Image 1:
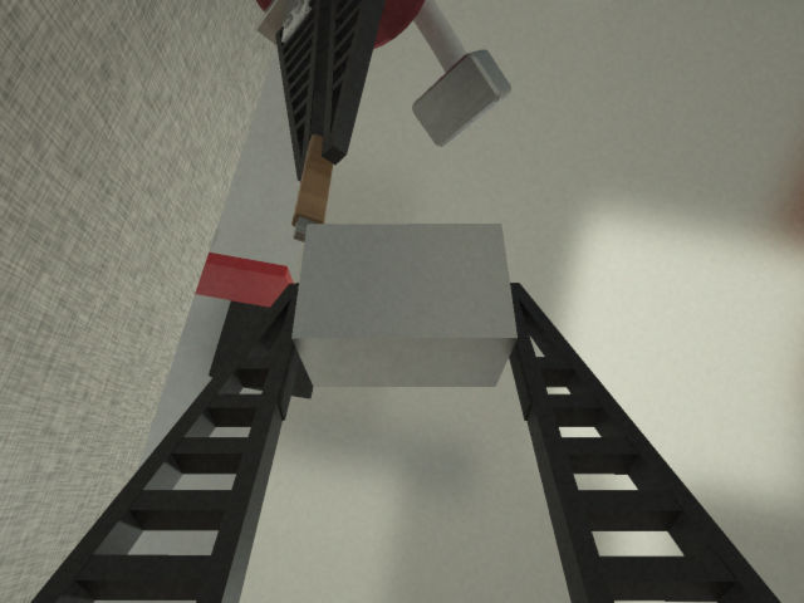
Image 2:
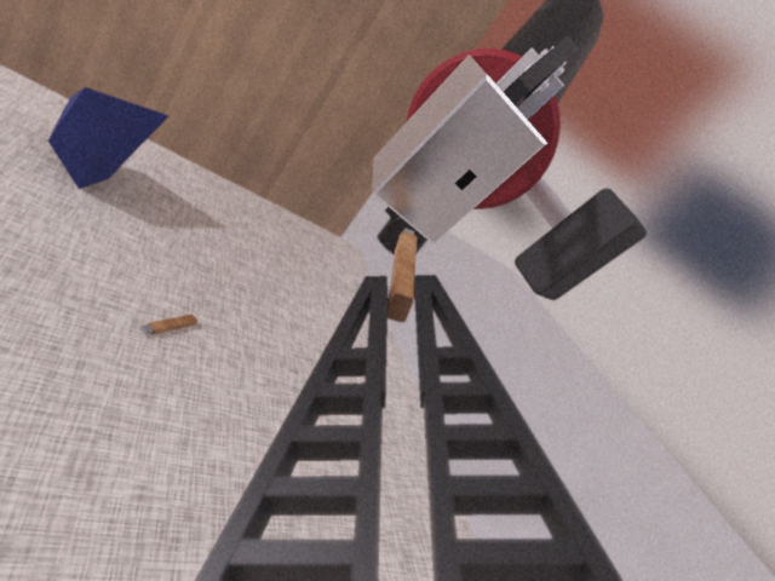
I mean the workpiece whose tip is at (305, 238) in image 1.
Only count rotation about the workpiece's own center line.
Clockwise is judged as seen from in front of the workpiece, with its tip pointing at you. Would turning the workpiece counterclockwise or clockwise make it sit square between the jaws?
clockwise
